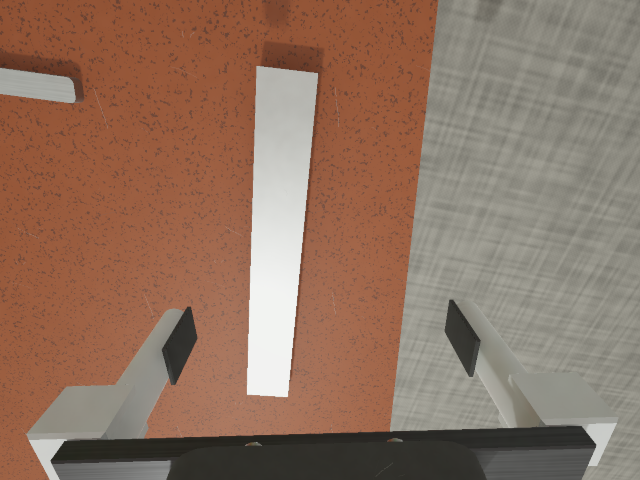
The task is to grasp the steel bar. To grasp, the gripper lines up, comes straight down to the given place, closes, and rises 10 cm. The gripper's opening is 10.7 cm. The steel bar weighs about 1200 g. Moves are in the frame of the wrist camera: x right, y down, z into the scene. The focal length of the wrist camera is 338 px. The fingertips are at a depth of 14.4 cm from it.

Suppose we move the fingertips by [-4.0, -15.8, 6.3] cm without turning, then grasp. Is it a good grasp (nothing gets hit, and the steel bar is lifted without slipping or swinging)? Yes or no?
No

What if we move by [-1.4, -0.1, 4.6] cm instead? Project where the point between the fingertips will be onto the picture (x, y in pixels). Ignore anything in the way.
[295, 298]

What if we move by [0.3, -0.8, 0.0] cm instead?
[328, 299]

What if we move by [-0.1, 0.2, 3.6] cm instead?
[318, 306]
